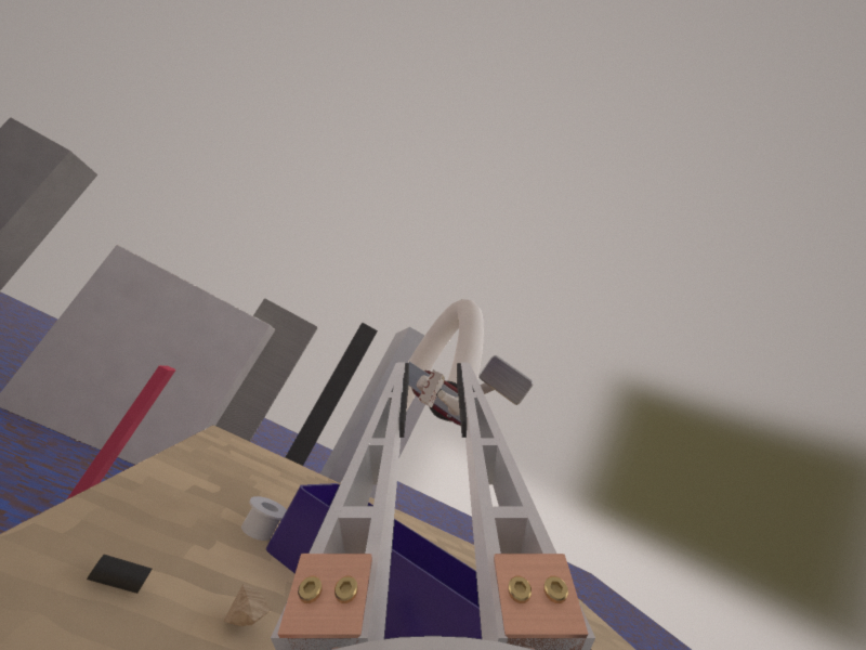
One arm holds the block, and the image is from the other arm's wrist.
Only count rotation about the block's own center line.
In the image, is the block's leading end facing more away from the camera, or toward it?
toward

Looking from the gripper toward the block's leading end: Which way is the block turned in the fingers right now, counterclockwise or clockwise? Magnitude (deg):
9 deg clockwise

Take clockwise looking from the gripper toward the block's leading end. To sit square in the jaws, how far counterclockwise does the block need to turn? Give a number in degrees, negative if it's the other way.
+9

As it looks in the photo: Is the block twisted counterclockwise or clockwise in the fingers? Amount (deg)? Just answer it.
9 deg counterclockwise

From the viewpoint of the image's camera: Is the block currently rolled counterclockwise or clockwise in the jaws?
counterclockwise
